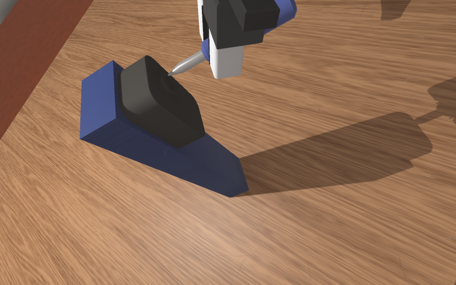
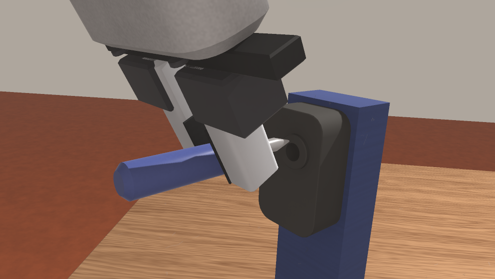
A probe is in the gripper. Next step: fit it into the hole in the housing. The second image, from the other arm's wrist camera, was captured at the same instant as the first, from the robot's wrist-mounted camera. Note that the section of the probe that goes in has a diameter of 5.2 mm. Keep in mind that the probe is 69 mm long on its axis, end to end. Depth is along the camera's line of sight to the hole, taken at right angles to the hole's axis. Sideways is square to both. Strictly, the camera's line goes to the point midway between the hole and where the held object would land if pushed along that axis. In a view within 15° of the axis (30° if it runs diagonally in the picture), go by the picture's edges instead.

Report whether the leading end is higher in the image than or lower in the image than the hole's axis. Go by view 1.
higher
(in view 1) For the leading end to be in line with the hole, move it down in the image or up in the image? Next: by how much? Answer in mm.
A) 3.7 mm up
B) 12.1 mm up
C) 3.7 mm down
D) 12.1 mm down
C
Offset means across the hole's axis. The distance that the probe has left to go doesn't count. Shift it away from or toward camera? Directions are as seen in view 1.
Away
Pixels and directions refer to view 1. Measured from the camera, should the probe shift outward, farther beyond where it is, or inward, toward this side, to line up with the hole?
Outward
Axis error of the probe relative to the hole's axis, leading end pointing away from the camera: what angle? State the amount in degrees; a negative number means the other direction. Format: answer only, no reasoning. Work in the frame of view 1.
-1.1
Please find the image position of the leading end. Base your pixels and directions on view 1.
x=168, y=75
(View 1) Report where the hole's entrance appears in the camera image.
x=170, y=82
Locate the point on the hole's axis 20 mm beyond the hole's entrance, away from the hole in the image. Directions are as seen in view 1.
x=201, y=64
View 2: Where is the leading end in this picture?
x=288, y=140
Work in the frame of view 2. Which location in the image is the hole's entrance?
x=292, y=152
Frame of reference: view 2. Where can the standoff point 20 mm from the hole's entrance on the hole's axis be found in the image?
x=255, y=161
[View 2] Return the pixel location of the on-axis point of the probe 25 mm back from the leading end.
x=239, y=153
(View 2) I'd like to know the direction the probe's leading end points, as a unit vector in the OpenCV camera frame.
[0.76, -0.17, 0.63]
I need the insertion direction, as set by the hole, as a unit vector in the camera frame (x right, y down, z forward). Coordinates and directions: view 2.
[0.76, -0.15, 0.63]
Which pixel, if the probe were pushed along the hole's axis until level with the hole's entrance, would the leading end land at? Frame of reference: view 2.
x=293, y=139
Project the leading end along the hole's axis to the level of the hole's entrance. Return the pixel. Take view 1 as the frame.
x=164, y=77
